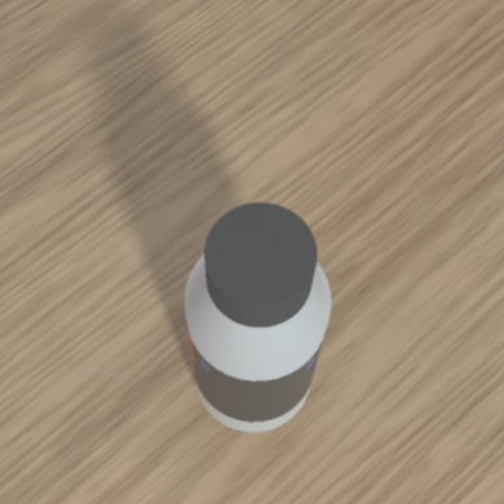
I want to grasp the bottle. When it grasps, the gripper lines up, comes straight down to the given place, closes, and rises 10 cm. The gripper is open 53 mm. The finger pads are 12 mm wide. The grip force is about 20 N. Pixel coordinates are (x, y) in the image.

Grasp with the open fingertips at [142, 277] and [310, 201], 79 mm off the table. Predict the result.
It slips out of the fingers as they lift.
